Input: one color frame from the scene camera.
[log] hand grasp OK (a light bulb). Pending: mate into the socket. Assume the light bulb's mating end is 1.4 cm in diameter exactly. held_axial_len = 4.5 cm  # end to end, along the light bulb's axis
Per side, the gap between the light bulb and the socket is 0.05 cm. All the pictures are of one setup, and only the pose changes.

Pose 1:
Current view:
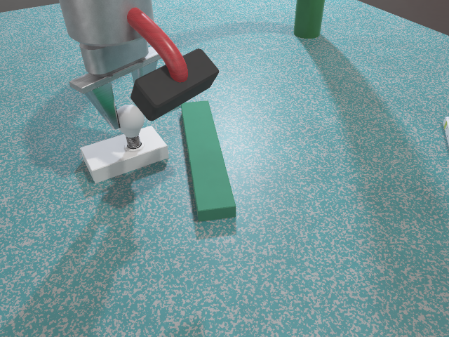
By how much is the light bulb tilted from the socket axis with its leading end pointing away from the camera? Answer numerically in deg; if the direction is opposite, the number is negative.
0

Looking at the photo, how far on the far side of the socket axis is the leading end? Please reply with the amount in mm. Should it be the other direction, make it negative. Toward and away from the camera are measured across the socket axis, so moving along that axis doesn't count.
0.0

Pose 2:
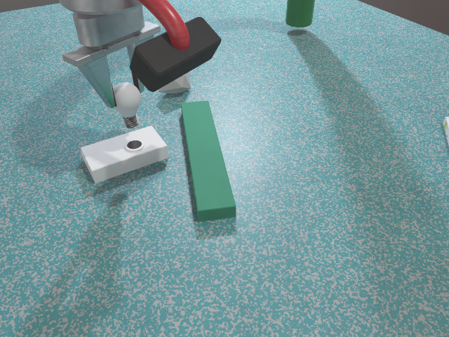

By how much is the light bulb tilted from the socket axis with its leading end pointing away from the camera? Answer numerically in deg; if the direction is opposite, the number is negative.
0

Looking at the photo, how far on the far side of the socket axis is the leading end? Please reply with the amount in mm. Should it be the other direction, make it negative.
-1.1

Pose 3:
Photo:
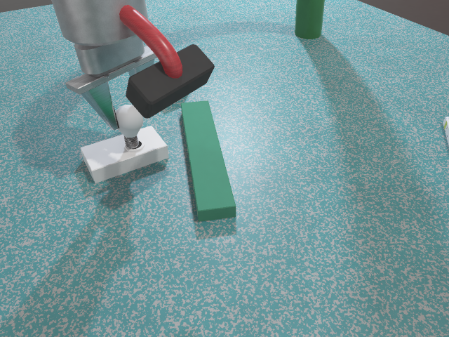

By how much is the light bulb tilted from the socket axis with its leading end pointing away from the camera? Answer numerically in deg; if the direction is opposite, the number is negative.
1

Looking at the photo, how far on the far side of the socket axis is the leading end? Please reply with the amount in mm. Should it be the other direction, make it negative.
-0.7

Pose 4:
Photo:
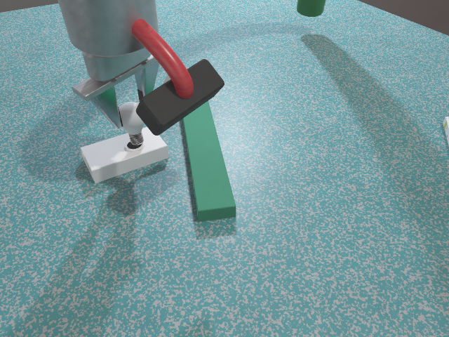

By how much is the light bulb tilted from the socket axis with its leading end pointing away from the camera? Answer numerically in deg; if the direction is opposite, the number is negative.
1

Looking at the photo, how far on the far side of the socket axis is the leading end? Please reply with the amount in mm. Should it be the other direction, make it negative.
1.4

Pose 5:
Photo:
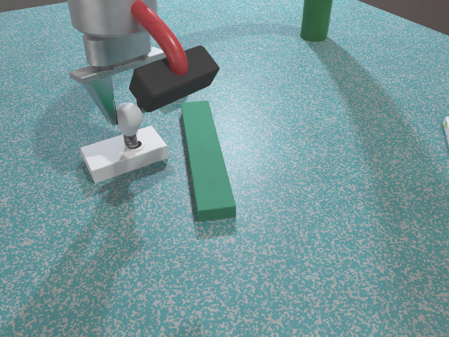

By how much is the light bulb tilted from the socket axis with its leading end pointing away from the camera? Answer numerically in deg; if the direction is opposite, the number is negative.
-3

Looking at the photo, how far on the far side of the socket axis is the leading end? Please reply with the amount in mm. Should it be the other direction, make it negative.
-2.1

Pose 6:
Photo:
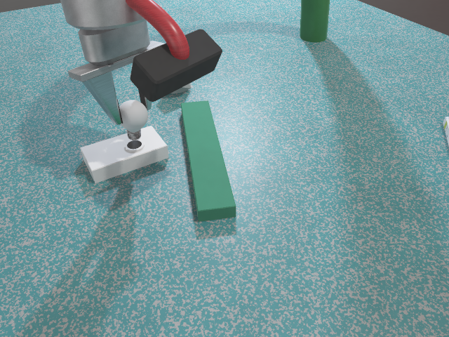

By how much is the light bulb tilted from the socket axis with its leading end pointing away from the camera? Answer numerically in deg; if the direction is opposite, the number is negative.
18

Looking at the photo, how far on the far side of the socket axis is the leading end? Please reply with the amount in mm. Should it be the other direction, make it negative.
-2.3
